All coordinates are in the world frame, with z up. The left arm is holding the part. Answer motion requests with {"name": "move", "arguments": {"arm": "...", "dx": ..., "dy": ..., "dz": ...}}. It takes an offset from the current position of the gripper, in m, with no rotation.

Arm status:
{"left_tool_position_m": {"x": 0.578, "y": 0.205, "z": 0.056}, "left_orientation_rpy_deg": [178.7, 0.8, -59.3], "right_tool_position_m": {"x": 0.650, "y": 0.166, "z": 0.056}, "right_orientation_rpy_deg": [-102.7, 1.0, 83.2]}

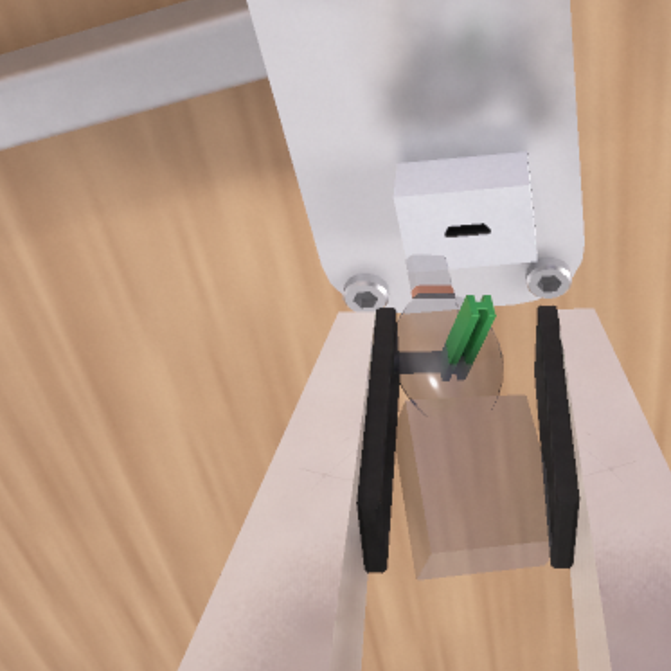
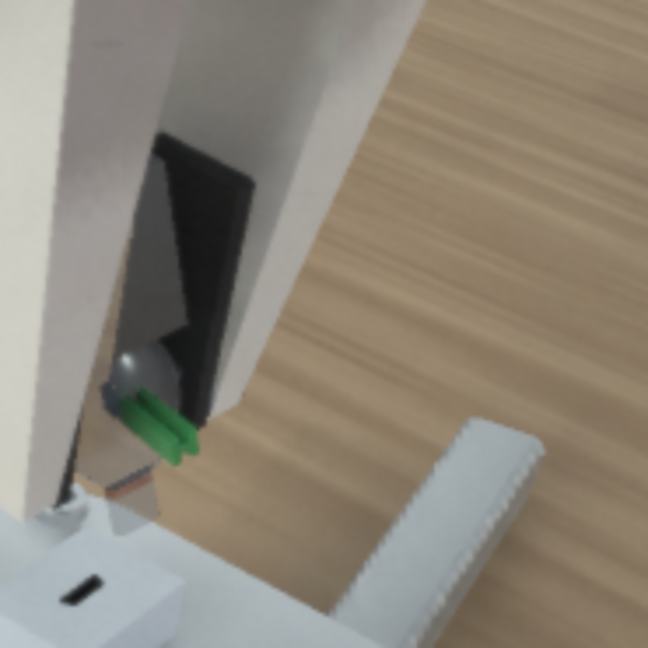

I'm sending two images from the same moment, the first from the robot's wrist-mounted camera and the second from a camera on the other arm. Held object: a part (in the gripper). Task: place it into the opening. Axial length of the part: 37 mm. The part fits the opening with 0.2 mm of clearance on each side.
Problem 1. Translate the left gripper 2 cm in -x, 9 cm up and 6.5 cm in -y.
{"name": "move", "arguments": {"arm": "left", "dx": -0.020, "dy": -0.065, "dz": 0.090}}
